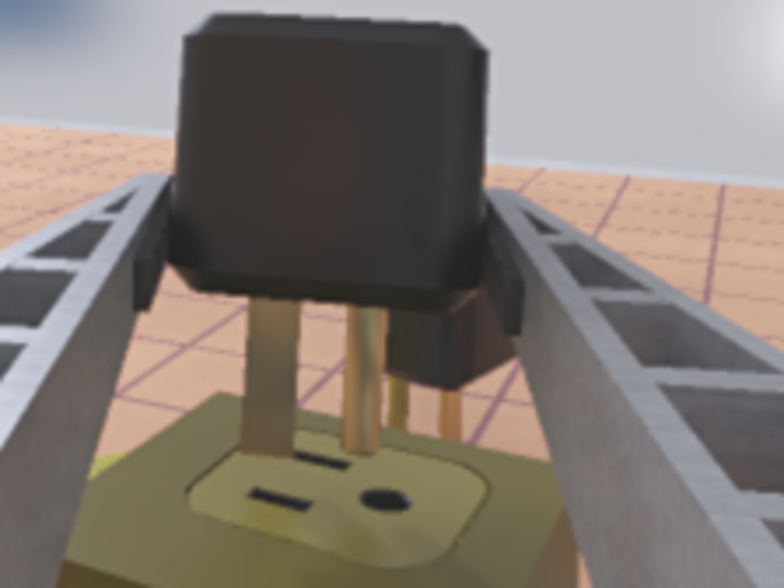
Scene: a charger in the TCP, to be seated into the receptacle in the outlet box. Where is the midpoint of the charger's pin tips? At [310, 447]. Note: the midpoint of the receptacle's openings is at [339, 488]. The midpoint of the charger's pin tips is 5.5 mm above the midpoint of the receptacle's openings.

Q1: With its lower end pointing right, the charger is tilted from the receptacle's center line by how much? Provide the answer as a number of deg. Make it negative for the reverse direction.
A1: -2
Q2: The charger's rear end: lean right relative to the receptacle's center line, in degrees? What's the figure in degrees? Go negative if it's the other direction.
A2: 2
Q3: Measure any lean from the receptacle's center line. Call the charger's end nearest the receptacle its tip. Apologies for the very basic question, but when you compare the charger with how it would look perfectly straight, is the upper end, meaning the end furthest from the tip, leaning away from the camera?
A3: Yes
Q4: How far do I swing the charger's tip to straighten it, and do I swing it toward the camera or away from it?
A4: 11°, away from the camera
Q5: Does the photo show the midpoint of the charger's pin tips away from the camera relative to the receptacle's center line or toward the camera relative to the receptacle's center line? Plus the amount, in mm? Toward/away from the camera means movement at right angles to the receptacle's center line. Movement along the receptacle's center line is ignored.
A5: Toward, 1 mm
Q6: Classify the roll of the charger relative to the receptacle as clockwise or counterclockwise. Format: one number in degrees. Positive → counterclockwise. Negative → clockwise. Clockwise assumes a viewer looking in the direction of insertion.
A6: 23
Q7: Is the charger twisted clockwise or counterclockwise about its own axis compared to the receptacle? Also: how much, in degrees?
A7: Counterclockwise, 23°
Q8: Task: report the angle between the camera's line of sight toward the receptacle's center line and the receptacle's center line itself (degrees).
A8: 65°
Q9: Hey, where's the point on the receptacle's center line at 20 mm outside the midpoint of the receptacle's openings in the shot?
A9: [342, 329]
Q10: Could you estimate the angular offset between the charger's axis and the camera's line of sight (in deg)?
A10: 78°
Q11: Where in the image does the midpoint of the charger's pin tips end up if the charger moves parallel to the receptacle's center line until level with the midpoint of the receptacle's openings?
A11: [309, 491]
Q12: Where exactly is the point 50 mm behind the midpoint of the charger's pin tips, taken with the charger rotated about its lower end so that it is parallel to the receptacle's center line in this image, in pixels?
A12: [318, 35]
